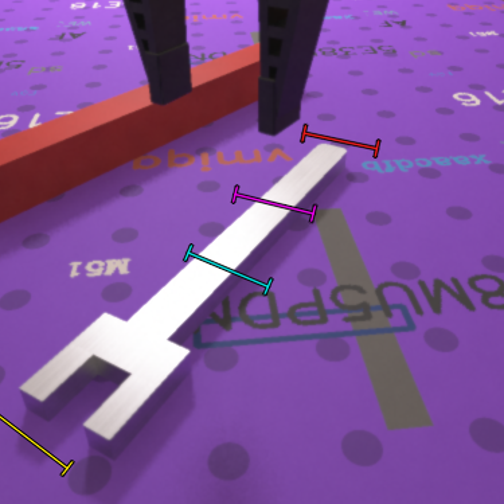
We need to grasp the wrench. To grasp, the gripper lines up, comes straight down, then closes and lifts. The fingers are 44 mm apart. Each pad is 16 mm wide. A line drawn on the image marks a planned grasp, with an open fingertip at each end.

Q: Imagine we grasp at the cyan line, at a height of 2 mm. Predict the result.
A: It's held firmly, and lifts cleanly.
